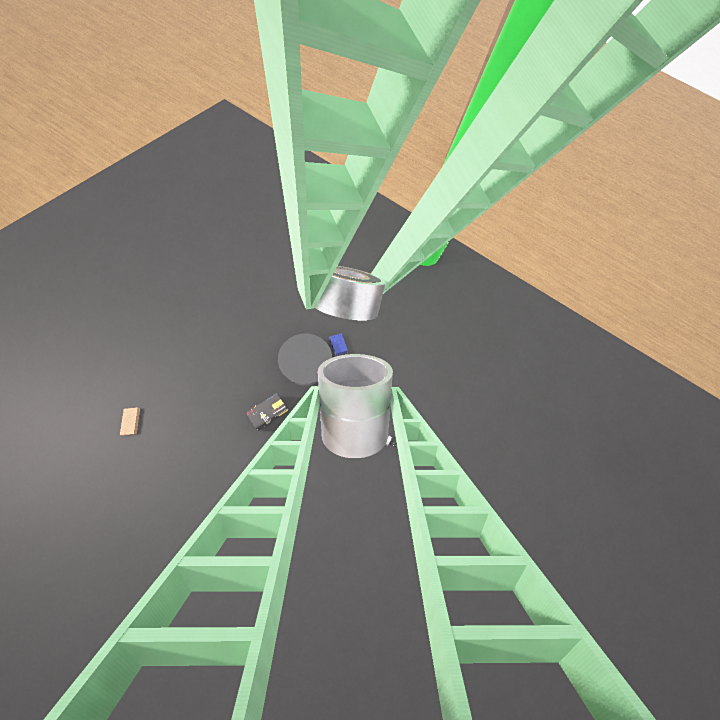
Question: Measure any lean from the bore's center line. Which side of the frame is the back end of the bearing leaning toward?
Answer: Right
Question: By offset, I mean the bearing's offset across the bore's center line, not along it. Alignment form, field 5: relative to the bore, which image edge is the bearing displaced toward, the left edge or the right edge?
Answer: Left edge
